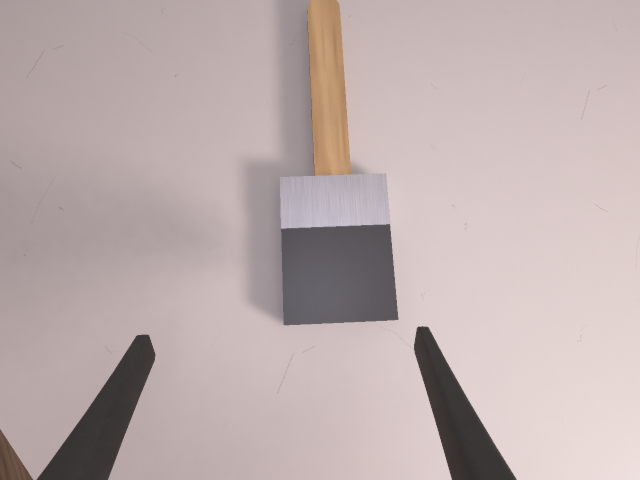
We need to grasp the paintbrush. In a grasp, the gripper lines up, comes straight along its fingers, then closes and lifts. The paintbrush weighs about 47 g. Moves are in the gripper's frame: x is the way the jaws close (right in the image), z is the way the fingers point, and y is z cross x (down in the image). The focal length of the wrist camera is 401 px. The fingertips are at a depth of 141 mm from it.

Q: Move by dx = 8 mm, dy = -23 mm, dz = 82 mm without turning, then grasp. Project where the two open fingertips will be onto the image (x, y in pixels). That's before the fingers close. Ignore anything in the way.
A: (211, 186) and (398, 182)

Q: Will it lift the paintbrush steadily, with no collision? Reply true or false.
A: true
